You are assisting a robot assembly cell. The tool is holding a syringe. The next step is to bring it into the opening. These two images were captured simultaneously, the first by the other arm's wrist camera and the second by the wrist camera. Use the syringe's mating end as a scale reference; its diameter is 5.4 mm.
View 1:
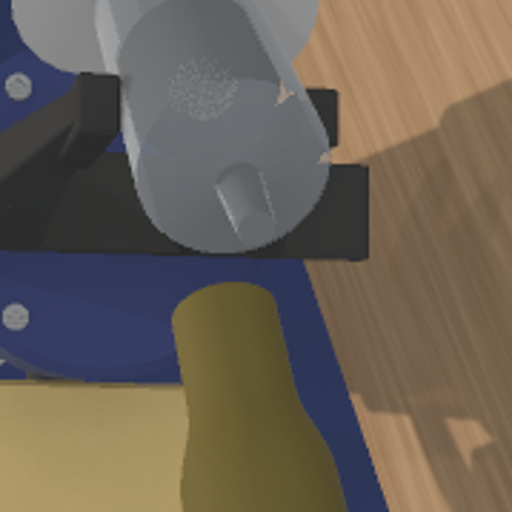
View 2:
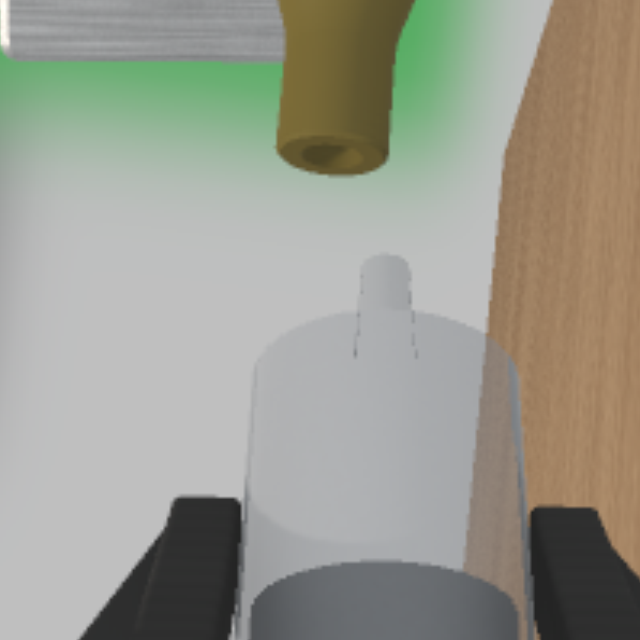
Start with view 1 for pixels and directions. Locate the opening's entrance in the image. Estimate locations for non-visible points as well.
(223, 310)

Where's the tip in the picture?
(257, 229)

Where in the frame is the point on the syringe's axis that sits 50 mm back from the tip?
(182, 35)

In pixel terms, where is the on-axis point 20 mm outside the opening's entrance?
(192, 159)

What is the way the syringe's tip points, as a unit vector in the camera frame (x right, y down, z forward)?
[0.20, 0.59, -0.78]

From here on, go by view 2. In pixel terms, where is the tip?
(385, 268)

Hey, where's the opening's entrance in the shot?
(331, 156)

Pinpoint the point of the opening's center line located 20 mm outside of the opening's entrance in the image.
(314, 364)

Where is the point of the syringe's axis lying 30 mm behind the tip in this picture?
(384, 576)

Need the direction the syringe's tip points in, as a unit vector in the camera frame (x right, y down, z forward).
[0.02, -0.80, 0.60]

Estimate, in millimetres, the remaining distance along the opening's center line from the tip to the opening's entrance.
10.7 mm

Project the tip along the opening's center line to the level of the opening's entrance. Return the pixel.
(392, 159)

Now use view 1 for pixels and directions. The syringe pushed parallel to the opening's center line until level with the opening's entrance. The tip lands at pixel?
(276, 311)

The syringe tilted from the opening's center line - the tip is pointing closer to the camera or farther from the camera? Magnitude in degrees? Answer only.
closer, 19 degrees

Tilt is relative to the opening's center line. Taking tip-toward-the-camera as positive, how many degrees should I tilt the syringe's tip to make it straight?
-19 degrees

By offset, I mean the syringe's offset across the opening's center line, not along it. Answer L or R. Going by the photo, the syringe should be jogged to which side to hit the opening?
L

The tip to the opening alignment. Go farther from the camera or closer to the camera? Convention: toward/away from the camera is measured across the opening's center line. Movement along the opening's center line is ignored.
closer

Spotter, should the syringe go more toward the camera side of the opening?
Yes

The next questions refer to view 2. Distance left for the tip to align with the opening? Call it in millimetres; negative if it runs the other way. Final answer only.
+5.8

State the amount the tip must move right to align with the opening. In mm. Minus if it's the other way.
-5.8
